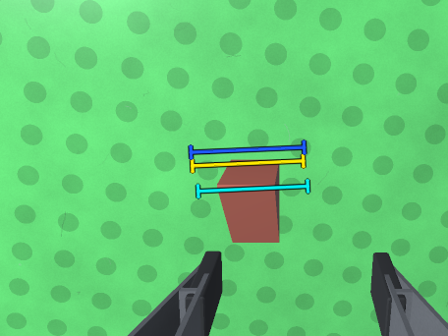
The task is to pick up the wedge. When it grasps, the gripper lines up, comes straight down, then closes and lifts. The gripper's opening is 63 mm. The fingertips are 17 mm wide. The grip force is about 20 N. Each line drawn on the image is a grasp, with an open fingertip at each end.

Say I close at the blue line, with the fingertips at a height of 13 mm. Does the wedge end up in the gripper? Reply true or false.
false
